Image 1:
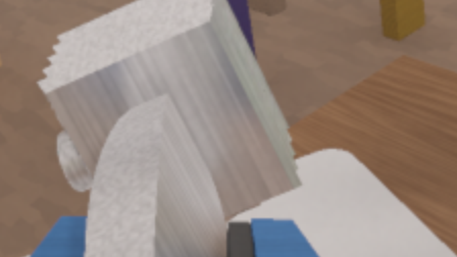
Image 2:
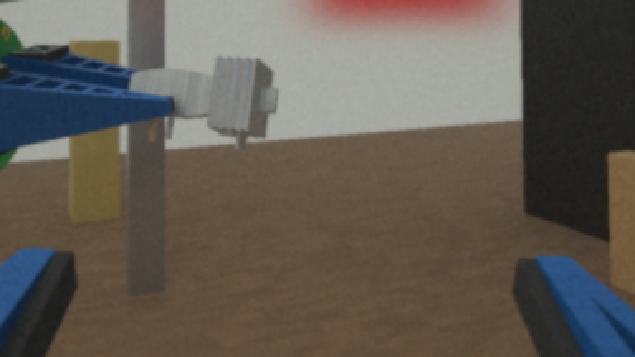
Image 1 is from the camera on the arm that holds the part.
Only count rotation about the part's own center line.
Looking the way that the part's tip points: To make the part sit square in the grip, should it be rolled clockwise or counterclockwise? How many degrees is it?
clockwise, 26 degrees
